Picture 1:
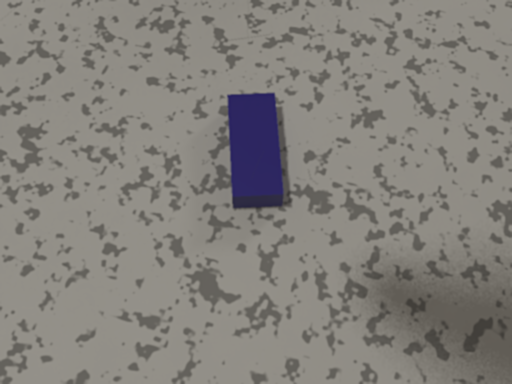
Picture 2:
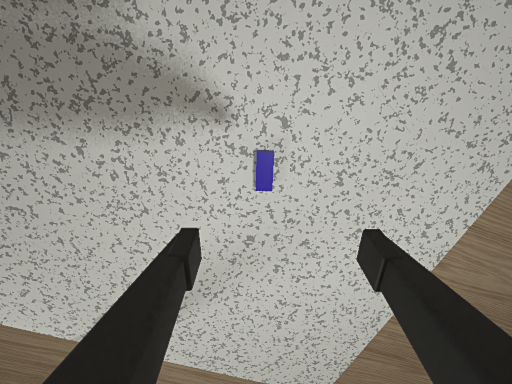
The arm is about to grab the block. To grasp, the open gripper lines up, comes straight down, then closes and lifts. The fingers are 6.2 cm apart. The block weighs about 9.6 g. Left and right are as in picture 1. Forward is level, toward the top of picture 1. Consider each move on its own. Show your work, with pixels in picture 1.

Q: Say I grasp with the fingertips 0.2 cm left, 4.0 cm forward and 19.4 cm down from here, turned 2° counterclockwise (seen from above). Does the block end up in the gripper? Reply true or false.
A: Open fingertips: (184, 150) and (335, 137)
Their height above the table: 0.8 cm
Way in: clear.
The fingers overlap it by 0.3 cm from their tips.
Width at the pads: 2.0 cm
Once gripped, the pads press on it head-on.
Weight: about 9.6 g
Center of mass: (254, 149), 0.1 cm horizontally from the middle of where it's gripped
The pads can hold that.
Answer: true

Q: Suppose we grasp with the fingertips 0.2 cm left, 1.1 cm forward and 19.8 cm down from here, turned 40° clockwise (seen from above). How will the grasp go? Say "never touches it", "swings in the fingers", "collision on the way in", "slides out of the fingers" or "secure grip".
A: Open fingertips: (197, 171) and (325, 255)
Their height above the table: 0.4 cm
Way in: clear.
The fingers overlap it by 0.7 cm from their tips.
They meet a corner or a slope.
That's too steep for friction to hold.
Answer: slides out of the fingers

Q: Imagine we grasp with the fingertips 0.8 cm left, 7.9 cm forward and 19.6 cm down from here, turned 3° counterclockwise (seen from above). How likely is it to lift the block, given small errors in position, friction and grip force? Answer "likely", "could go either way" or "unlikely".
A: Open fingertips: (175, 77) and (316, 63)
Their height above the table: 0.6 cm
Way in: clear.
Between the pads: nothing. They close 0.9 cm to the side of it.
Answer: unlikely

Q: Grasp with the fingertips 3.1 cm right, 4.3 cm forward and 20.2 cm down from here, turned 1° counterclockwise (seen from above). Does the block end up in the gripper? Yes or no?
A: Open fingertips: (263, 154) and (408, 143)
Their height above the table: 0.0 cm
Way in: a finger hits the block at (246, 129).
Answer: No
